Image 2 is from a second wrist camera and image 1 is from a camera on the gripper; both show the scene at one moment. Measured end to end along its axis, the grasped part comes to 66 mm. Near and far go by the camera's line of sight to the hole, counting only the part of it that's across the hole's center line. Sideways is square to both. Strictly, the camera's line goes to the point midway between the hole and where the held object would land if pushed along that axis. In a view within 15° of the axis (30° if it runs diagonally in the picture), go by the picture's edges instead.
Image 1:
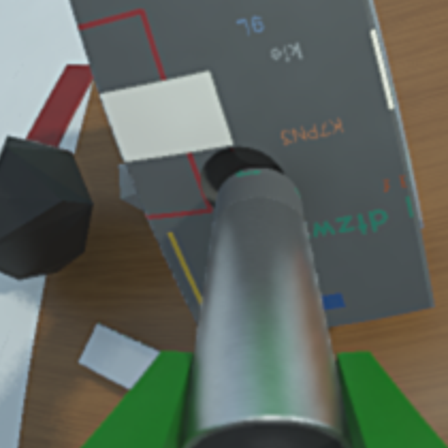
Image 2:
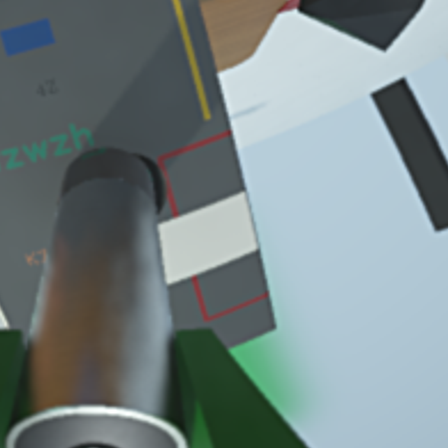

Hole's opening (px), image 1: (243, 185)
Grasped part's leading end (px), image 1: (258, 204)
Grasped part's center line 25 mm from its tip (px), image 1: (260, 270)
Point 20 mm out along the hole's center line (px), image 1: (223, 237)
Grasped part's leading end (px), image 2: (107, 186)
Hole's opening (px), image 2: (123, 194)
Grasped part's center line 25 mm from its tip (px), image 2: (104, 255)
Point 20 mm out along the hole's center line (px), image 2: (143, 237)
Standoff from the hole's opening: 0.0026 m
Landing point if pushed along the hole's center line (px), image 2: (105, 181)
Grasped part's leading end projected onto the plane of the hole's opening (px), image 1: (260, 198)
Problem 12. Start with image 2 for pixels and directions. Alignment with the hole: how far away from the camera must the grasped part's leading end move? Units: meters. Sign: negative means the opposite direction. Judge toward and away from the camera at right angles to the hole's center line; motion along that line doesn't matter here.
+0.0043
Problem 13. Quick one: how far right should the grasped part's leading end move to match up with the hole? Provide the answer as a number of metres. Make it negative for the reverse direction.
+0.0024
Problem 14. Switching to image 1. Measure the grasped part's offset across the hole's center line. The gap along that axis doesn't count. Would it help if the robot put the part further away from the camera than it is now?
No
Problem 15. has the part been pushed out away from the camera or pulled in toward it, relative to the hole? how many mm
pushed out away from the camera, 2.1 mm
